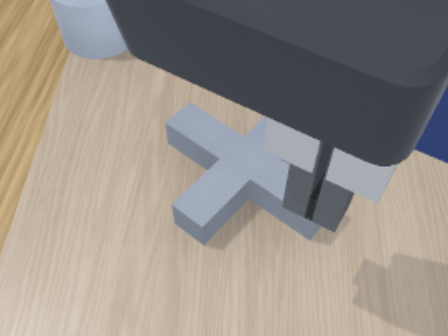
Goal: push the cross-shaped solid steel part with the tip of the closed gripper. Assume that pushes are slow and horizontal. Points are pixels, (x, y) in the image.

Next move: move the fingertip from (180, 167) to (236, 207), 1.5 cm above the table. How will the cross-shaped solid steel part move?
It slides, and turns counterclockwise by about 35° (seen from above).
